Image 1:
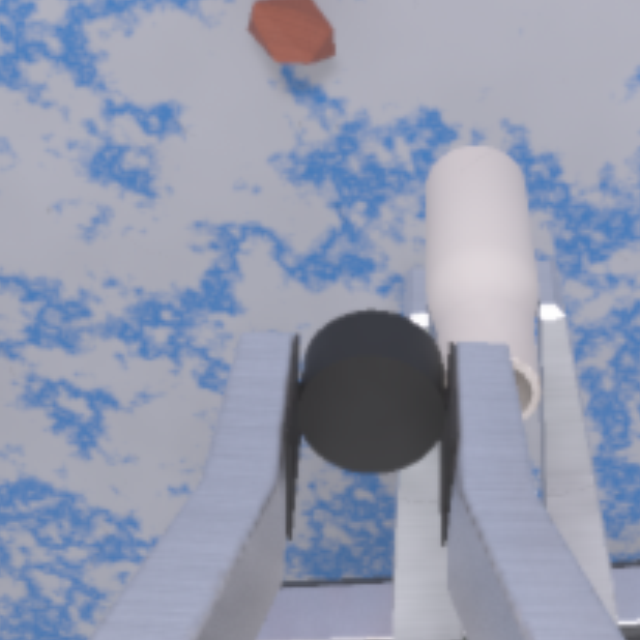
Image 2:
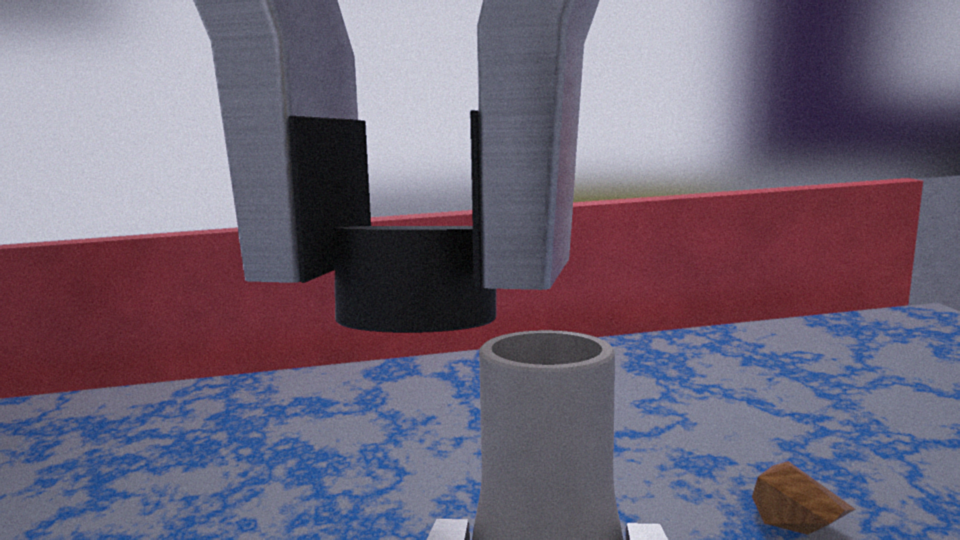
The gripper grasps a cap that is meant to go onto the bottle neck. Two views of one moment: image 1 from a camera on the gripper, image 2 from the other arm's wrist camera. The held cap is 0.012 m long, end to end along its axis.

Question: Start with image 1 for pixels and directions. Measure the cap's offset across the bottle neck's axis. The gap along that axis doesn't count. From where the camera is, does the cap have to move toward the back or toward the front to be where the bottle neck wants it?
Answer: back
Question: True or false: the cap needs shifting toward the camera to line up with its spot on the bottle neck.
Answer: False
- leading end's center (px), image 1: (373, 368)
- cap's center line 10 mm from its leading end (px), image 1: (371, 407)
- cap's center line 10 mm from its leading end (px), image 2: (416, 243)
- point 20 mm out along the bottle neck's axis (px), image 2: (546, 178)
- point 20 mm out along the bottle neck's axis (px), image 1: (496, 487)
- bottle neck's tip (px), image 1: (489, 395)
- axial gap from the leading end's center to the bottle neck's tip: 1.3 mm
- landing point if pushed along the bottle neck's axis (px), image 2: (417, 329)
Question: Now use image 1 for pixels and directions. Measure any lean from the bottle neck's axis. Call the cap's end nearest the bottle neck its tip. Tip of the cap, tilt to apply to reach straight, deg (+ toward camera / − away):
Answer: 5°
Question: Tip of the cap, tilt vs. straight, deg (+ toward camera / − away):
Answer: -5°
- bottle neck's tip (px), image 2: (546, 347)
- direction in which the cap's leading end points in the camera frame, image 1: [-0.02, -0.55, 0.84]
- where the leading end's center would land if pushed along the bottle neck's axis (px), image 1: (373, 362)
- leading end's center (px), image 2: (416, 319)
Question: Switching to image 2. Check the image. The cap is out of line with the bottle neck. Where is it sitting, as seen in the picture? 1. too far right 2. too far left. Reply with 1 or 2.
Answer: 2
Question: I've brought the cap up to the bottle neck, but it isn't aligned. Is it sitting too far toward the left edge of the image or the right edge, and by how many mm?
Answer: The left edge, 16.2 mm
